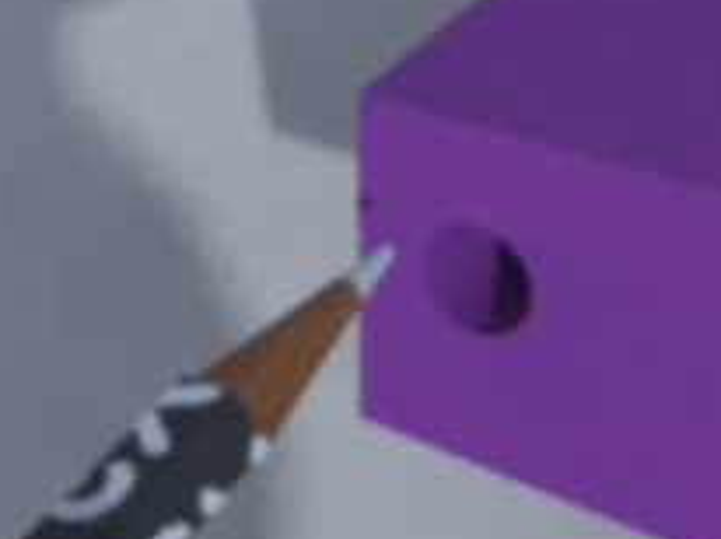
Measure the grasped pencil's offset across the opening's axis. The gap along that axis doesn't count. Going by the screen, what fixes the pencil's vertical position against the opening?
Bring it lower

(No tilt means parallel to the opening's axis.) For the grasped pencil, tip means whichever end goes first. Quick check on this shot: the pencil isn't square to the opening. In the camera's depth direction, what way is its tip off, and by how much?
Toward the camera, 5°

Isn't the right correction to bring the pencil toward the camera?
No

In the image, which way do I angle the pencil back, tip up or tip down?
Tip down
